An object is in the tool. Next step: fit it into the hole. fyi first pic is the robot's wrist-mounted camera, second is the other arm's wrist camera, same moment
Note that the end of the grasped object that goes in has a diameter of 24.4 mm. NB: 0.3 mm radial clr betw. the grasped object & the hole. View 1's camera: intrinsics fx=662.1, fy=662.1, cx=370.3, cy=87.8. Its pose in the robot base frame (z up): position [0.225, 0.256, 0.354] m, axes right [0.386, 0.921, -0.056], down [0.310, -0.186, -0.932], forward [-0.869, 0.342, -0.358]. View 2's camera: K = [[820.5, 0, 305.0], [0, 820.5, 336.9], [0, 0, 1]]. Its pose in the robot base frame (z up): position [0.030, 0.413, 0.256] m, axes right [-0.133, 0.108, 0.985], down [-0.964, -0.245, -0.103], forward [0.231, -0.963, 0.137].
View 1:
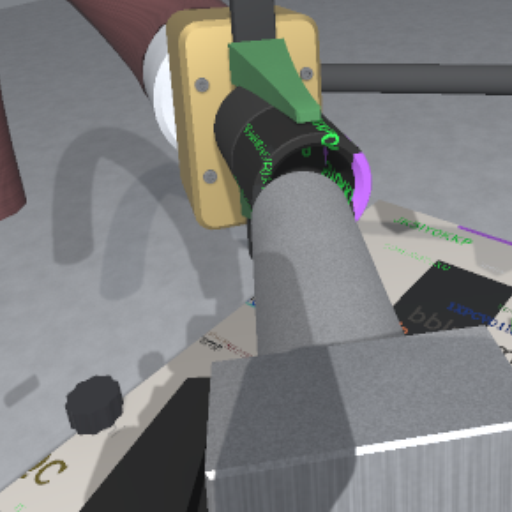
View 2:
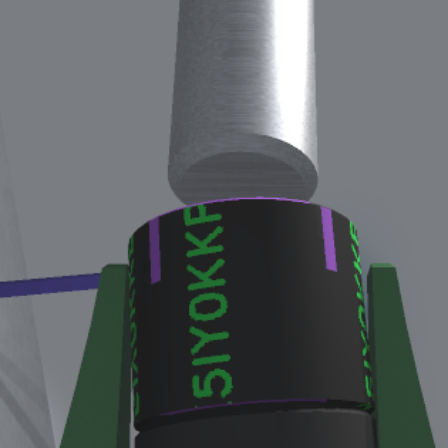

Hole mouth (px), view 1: (314,192)
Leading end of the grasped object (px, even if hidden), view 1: (300,214)
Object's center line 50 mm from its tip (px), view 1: (325,325)
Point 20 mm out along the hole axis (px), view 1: (339,225)
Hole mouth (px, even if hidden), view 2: (243,242)
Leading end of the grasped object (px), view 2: (243,191)
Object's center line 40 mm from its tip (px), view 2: (246,9)
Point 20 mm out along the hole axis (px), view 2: (235,121)
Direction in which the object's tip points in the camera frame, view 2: [0.01, 0.90, -0.43]
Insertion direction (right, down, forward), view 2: [0.08, 0.97, -0.24]
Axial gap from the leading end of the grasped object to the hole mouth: 11.6 mm
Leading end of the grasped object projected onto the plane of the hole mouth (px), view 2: (247,259)
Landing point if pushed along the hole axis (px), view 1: (287,196)
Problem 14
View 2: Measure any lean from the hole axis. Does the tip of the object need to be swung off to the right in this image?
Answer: Yes.
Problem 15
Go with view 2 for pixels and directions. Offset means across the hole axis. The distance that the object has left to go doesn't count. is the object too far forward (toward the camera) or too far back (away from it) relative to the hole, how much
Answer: too far back, 7.4 mm
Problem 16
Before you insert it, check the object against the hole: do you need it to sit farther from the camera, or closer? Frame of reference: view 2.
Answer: Closer
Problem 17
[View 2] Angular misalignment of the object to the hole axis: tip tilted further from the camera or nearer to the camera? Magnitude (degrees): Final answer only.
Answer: Nearer, 11 degrees
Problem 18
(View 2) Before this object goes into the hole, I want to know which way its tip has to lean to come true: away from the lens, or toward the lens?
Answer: Away from the lens
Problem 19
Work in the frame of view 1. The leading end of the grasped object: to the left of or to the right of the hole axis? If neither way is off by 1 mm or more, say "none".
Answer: Left
